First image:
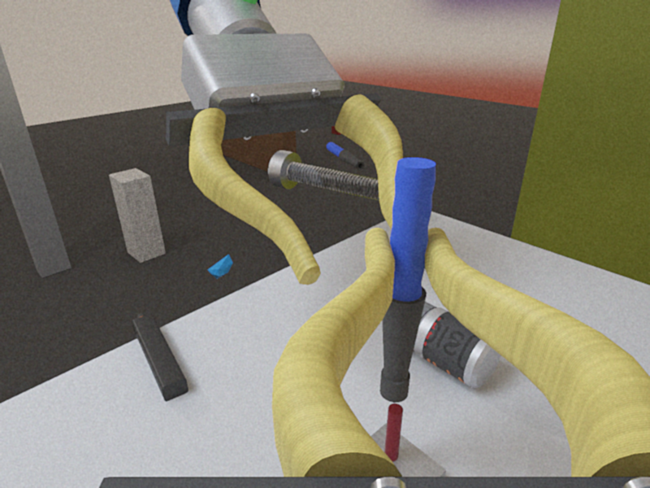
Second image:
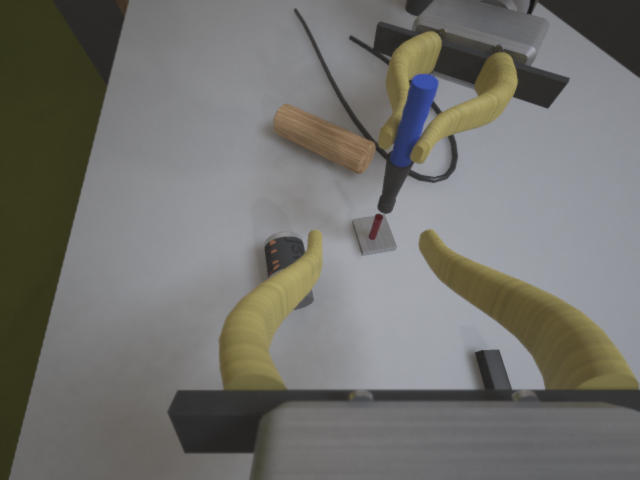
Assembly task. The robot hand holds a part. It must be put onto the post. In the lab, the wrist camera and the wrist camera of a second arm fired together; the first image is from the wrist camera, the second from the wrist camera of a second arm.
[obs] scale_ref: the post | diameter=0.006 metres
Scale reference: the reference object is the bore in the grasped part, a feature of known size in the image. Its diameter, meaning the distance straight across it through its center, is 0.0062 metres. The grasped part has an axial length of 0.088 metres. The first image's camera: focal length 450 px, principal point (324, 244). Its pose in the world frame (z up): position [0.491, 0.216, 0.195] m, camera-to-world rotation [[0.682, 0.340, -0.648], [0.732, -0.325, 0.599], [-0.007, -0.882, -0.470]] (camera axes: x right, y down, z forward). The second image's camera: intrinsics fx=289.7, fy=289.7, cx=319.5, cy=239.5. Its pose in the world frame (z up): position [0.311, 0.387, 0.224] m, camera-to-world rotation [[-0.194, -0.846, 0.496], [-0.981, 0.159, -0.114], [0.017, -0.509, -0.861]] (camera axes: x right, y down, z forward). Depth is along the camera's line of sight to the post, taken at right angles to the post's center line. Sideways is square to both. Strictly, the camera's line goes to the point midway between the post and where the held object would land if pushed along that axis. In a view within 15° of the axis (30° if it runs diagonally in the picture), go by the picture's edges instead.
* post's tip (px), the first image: (395, 409)
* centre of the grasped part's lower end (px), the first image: (393, 392)
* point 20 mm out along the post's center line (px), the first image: (399, 370)
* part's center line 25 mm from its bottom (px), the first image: (399, 338)
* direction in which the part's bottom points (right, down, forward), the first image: [0.00, 0.89, 0.45]
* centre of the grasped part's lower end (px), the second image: (385, 207)
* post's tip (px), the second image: (379, 217)
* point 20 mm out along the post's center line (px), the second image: (385, 199)
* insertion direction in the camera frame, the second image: [-0.02, 0.51, 0.86]
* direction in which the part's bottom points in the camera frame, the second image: [0.01, 0.50, 0.87]
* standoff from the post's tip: 10.4 mm
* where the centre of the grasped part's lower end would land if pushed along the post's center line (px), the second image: (381, 216)
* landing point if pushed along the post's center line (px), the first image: (392, 412)
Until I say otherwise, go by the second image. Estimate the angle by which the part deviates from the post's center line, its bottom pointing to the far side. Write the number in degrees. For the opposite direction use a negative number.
1
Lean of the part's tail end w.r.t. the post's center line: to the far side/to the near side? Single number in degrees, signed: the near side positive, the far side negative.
1
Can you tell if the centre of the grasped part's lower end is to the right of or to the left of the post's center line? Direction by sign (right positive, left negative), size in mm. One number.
1.8
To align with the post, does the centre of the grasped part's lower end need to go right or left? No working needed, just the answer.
left
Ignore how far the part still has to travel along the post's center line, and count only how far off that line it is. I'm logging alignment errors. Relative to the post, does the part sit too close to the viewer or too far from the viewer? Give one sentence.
It sits too far from the viewer.
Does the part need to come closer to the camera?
Yes.
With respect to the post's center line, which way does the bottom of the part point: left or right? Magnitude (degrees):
1 degree right
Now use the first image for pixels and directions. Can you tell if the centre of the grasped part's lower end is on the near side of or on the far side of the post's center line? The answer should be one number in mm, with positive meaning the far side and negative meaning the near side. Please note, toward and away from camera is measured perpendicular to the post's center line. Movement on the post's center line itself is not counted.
-1.7
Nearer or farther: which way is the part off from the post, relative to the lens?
Nearer
